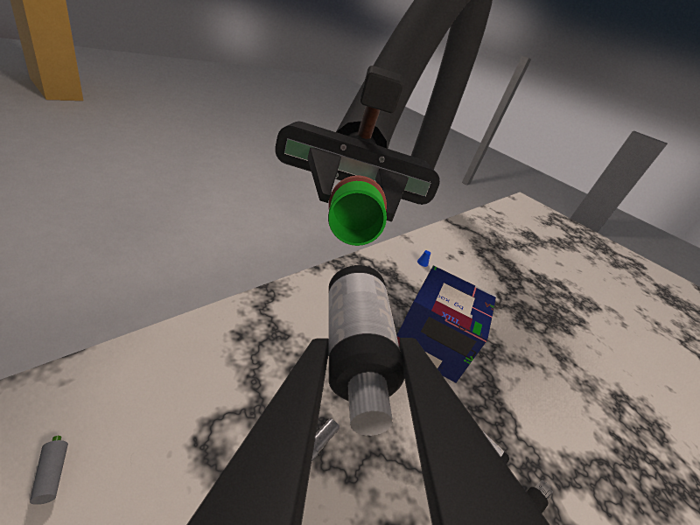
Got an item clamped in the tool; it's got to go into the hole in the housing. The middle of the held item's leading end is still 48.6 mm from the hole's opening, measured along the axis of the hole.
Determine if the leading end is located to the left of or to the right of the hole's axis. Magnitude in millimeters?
0 mm
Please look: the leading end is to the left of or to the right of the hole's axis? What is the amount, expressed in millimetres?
0 mm
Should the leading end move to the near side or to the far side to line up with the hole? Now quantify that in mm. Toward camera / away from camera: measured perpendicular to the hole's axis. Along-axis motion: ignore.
Near side, 11 mm
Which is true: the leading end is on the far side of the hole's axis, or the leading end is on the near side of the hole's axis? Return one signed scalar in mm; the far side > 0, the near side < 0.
11
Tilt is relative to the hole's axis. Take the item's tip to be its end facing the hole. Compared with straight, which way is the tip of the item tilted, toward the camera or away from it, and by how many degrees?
Toward the camera, 8°
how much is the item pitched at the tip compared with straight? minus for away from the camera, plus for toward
+8°
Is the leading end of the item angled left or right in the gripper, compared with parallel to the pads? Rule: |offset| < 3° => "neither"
Left
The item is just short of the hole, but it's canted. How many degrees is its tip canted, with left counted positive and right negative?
+5°
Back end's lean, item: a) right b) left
a
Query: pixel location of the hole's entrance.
(357, 219)
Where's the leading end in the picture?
(356, 285)
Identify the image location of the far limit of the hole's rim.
(356, 243)
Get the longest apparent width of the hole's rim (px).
53 px
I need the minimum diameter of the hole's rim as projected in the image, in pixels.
50 px
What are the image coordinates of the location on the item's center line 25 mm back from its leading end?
(361, 330)
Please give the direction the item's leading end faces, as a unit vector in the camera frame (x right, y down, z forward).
[-0.05, -0.56, 0.83]
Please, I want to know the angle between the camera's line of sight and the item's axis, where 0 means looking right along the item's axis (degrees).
38°
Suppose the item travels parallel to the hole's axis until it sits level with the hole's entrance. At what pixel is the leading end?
(357, 239)
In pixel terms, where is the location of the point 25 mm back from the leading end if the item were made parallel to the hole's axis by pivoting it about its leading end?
(355, 322)
